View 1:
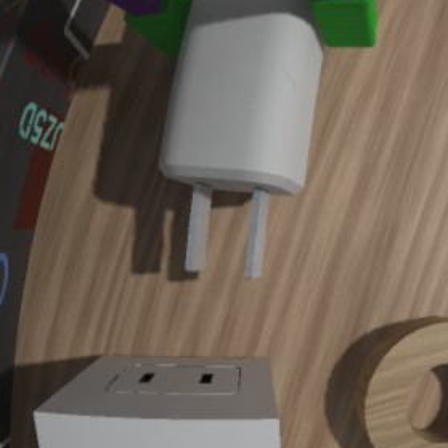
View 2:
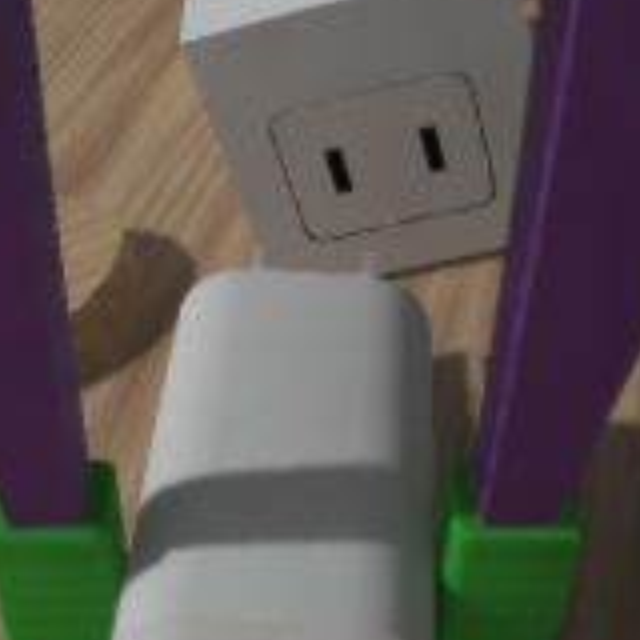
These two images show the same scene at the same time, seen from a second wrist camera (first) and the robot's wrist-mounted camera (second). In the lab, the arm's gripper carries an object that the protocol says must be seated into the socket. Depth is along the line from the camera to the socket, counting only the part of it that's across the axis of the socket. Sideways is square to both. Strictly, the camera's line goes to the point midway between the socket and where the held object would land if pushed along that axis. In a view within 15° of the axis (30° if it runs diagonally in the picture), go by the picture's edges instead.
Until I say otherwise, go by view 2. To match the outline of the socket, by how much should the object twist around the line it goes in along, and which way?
Anticlockwise, 17°.

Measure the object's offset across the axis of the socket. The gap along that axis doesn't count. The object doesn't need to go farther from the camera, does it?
No, it doesn't.

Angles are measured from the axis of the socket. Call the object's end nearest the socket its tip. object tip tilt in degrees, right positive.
5

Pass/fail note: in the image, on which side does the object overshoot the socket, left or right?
Left
